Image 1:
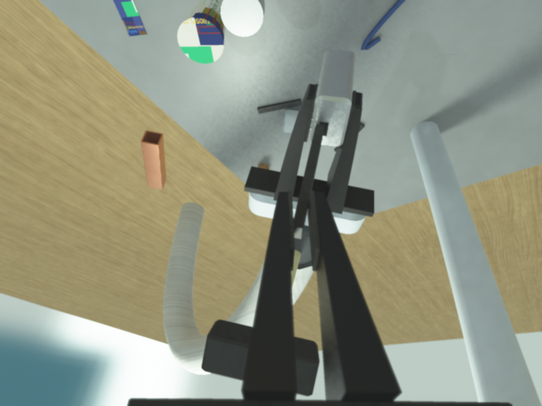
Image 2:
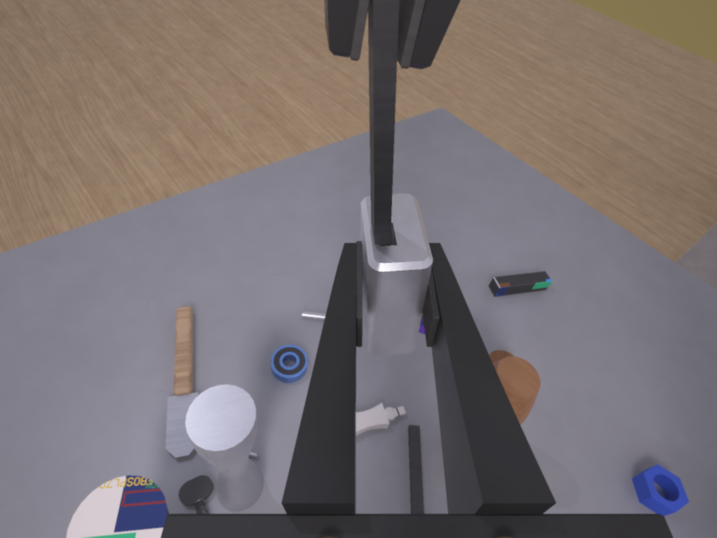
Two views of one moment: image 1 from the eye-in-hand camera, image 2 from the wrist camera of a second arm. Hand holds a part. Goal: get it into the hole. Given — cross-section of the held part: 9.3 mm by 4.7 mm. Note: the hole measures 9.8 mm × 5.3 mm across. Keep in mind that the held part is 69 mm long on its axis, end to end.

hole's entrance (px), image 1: (323, 129)
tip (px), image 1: (319, 130)
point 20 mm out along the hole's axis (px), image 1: (319, 153)
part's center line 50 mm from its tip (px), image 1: (304, 199)
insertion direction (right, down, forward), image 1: [0.20, -0.78, 0.59]
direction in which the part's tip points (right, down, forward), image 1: [0.23, -0.78, 0.58]
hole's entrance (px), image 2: (386, 234)
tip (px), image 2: (380, 233)
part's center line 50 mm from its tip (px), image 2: (382, 65)
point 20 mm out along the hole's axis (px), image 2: (390, 180)
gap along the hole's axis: 1 mm
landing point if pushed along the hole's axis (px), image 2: (380, 236)
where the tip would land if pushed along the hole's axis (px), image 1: (319, 129)
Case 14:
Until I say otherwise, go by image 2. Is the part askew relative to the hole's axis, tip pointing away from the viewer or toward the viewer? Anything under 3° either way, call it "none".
none
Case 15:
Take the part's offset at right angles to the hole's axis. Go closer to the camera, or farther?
Farther.
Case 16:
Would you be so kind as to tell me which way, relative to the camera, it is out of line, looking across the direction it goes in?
Toward the camera
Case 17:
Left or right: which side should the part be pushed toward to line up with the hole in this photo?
right
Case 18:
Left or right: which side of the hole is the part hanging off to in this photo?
left
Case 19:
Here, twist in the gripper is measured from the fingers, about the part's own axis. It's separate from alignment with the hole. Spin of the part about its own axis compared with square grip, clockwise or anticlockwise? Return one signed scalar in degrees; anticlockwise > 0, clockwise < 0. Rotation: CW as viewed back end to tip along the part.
1
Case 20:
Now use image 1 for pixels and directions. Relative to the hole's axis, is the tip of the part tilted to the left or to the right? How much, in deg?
right, 2°
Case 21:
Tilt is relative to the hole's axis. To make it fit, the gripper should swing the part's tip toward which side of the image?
Left
